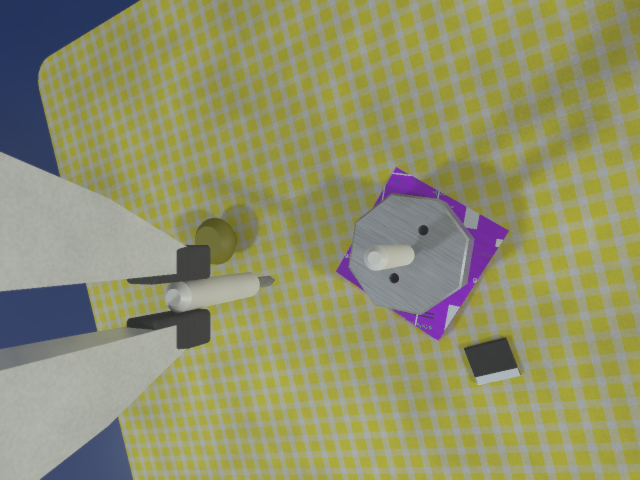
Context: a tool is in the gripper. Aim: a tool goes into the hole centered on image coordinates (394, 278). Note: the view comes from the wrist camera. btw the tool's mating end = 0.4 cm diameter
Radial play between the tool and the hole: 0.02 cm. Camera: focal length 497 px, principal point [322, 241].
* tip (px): [274, 279]
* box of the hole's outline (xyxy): [389, 273, 399, 283]
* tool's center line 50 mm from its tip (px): [204, 292]
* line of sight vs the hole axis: 15°
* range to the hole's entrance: 21.6 cm
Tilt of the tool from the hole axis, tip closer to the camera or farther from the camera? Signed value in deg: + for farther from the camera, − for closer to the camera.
+4
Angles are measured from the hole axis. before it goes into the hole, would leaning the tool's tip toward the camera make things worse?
no
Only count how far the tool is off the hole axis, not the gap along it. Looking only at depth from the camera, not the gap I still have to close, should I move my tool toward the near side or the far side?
Toward the near side.
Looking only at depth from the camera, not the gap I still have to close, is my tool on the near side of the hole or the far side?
It's on the far side.
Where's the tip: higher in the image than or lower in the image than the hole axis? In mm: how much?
higher, 9 mm
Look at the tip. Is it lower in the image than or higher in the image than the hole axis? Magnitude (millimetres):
higher, 9 mm
